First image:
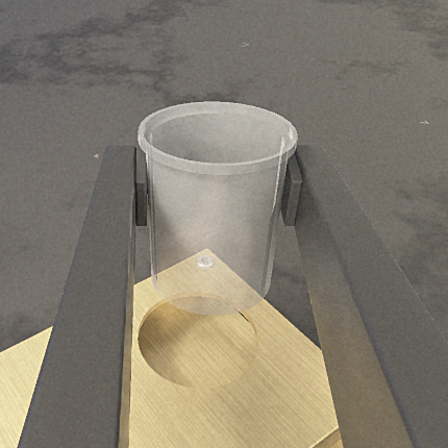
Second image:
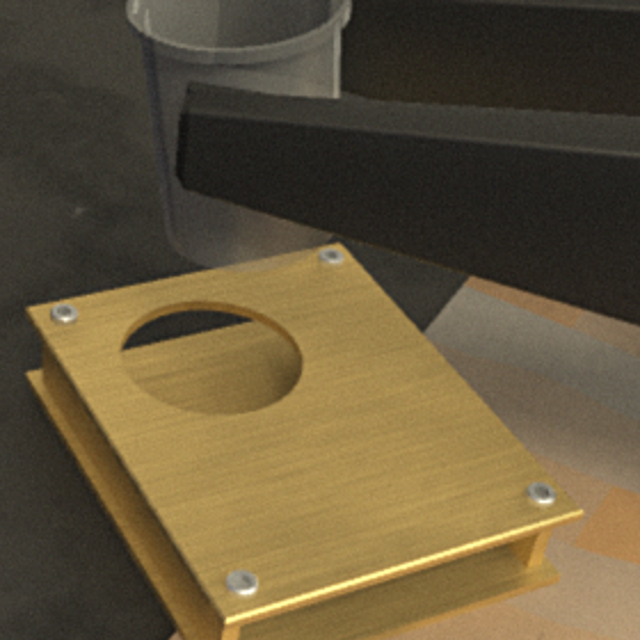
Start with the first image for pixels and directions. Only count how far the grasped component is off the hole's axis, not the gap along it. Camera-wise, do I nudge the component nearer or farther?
farther

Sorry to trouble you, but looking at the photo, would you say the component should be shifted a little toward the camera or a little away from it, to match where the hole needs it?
away

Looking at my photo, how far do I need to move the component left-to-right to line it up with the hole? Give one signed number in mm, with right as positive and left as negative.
-2.2 mm

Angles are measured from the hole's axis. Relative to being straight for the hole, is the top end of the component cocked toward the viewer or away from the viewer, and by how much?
Away from the viewer, 8.6°

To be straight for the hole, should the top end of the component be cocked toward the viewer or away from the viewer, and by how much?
Toward the viewer, 8.6°

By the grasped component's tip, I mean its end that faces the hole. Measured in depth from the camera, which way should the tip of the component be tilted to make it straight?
Away from the camera
